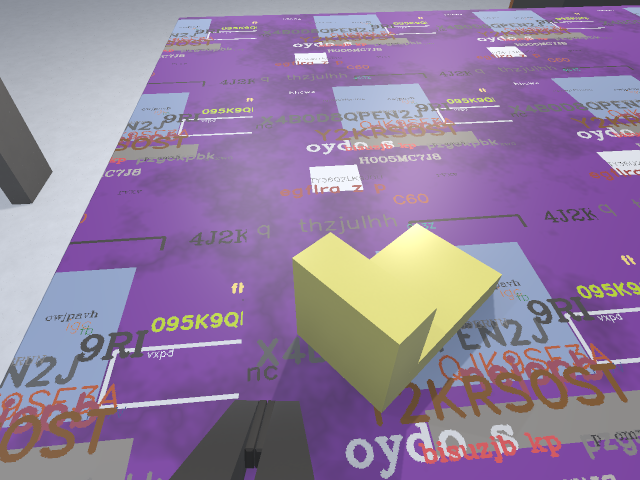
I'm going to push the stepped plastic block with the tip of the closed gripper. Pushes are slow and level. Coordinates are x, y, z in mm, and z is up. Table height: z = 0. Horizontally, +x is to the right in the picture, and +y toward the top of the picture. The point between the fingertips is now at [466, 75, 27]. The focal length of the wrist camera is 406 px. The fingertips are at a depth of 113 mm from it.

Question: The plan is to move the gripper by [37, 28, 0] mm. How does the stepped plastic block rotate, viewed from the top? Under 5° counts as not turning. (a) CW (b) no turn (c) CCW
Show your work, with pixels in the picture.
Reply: The push goes from [267, 407] to [388, 323].
In the picture, it goes mostly right.
The center of mass is at [386, 306]. Projected to the push's height, it's at [391, 285].
The push's line passes below the center of mass.
Pushing right, below the center of mass, turns it counterclockwise.
Answer: c
